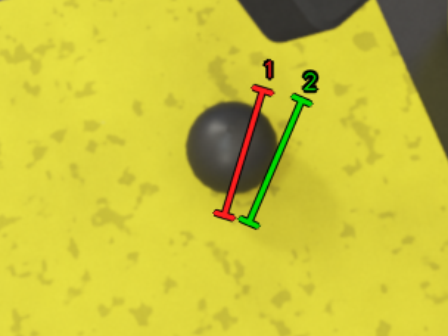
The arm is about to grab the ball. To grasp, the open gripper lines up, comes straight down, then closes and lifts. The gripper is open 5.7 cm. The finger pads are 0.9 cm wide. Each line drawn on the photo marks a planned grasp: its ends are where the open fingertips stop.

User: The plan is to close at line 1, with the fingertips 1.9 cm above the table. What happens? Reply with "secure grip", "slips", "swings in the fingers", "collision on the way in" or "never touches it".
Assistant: secure grip
